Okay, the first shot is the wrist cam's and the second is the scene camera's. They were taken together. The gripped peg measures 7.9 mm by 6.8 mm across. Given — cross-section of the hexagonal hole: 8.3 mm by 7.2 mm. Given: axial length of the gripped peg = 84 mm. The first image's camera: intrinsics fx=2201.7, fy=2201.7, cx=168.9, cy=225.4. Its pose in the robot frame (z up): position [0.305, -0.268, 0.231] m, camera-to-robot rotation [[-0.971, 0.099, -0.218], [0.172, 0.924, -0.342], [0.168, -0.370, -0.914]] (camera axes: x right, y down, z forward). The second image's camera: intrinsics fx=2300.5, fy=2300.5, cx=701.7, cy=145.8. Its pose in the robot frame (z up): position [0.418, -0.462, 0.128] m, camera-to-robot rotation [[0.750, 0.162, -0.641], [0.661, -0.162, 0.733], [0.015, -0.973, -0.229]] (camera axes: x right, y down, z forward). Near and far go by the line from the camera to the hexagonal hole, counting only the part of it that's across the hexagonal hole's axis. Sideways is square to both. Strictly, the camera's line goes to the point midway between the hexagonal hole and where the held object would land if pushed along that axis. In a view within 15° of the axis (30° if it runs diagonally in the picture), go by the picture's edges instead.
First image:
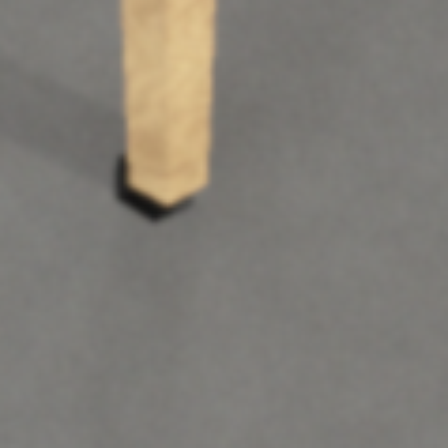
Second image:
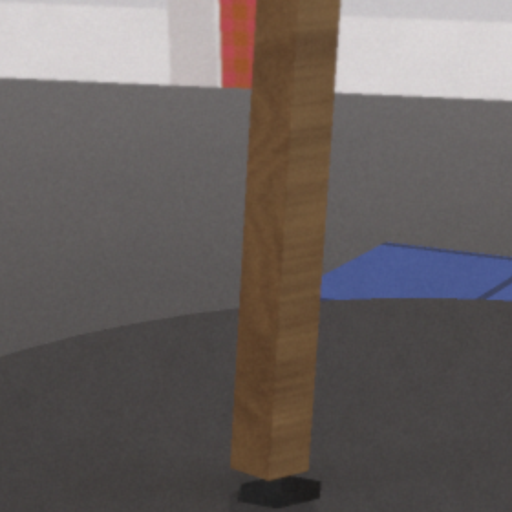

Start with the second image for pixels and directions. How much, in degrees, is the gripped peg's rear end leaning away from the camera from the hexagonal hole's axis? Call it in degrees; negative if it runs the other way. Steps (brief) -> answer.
If it were straight, the gripped peg would be seen about 69° from end-on
It's seen about 61° from end-on
Its rear end leans 69 - 61 = 8° nearer to the camera, so its leading end points further from the camera
=> -8
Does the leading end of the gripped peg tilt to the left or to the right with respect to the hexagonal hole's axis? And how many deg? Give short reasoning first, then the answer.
Leading end at [270, 458]
30 mm back along its center line: [289, 147]
If it were straight, that would be at [260, 132]
The difference has a component of 28.4 px to the right
At about 11.84 px/mm, that's 28.4 / 11.84 = 2.4 mm
Its rear end leans asin(2.4 / 30) = 5° that way, so its leading end points to the left
=> Left, 5°
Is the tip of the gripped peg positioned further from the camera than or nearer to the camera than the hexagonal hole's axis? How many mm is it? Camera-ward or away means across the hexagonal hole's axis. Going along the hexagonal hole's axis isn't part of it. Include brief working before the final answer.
The second image: leading end at [270, 458], hexagonal hole at [279, 491]
The first image: leading end at [168, 163], hexagonal hole at [154, 181]
Let g be the gap along the axis, d the offset away from the second image's camera, and s the offset to the right in the second image
s ≈ -0.8 mm
In the second image it looks 2.9 mm out along the axis: 0.93 g + 0.37 d = 2.9
In the first image it looks 0.5 mm across the axis (right is positive): 0.99 d - 0.13 s = 0.5
Solving: g = 3.0 mm, d = 0.4 mm
=> Further, 0.4 mm
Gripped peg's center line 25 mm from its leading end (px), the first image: [168, 37]
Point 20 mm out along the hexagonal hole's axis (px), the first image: [194, 87]
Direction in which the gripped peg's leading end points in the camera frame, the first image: [0.00, 0.37, 0.93]
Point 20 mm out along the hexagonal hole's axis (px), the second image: [273, 277]
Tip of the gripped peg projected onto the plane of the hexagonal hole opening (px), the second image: [271, 490]
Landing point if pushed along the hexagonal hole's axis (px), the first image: [162, 176]
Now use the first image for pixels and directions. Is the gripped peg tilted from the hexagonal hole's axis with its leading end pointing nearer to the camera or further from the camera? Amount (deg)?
Further, 4°
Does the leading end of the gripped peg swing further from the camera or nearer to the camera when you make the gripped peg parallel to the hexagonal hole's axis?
Nearer
